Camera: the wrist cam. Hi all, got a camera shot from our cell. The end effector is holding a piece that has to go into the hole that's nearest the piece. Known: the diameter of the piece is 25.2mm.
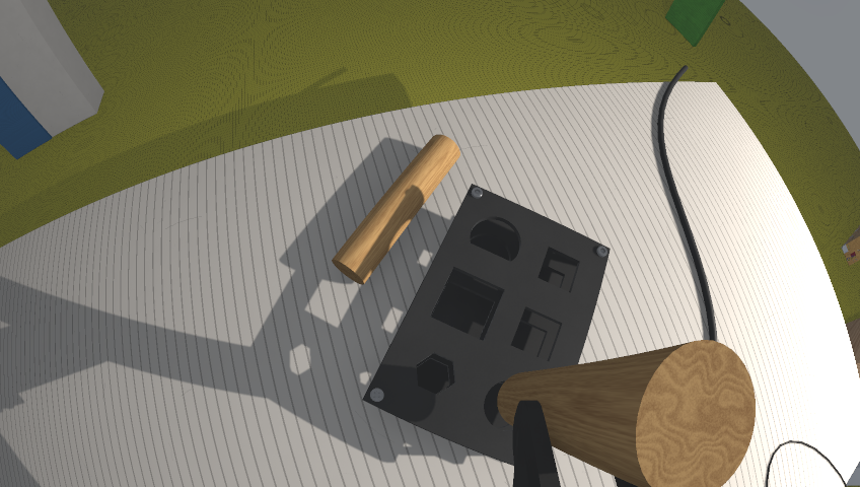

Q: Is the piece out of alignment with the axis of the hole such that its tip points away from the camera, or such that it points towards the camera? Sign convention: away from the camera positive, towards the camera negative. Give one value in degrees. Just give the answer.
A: 5
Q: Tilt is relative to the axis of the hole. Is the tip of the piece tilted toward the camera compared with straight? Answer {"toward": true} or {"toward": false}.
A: {"toward": false}
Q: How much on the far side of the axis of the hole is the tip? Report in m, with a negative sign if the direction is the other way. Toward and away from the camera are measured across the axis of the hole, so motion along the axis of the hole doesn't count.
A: 0.000
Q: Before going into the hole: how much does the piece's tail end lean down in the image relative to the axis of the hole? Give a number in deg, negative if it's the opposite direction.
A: 3
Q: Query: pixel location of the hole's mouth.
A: (509, 405)
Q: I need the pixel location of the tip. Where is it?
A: (525, 400)
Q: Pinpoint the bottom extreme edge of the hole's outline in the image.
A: (509, 430)
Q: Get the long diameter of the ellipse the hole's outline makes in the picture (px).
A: 51 px
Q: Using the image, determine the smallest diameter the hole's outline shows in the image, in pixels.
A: 49 px
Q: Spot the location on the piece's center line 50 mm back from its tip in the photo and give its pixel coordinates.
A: (562, 406)
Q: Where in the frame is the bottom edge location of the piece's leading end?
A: (524, 428)
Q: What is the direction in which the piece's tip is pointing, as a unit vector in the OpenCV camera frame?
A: [0.02, 0.35, 0.94]
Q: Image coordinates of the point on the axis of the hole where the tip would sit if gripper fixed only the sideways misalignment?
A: (525, 405)
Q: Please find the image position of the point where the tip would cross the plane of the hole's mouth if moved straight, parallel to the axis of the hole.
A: (509, 401)
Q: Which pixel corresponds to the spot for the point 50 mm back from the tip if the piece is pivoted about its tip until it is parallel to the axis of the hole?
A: (574, 396)
